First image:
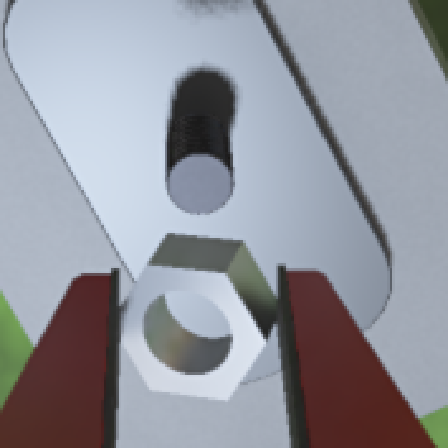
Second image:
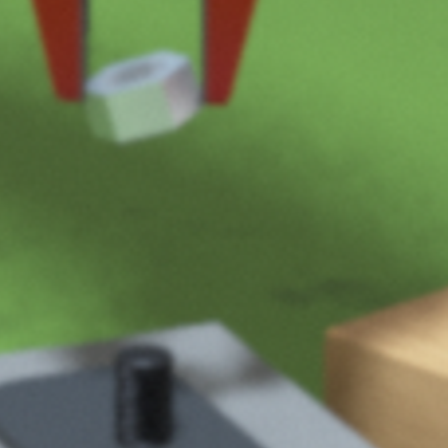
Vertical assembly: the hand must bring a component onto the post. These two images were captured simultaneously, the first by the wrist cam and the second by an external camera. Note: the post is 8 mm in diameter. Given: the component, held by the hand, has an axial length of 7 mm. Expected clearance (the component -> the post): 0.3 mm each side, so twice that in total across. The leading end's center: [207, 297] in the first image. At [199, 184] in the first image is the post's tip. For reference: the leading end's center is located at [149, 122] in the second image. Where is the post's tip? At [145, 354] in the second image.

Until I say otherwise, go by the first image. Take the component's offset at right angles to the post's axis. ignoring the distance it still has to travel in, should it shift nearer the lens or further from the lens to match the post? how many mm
further from the lens, 3.1 mm
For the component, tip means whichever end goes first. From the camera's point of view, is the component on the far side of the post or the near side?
The near side
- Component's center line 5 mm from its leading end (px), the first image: [192, 323]
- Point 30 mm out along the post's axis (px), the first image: [206, 322]
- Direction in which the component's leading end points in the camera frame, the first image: [0.26, -0.26, 0.93]
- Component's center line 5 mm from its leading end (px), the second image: [138, 86]
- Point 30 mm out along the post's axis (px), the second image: [147, 134]
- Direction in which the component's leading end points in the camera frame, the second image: [0.26, 0.92, 0.29]
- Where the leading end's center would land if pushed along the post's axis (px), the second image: [146, 345]
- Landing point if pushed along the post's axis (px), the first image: [200, 159]
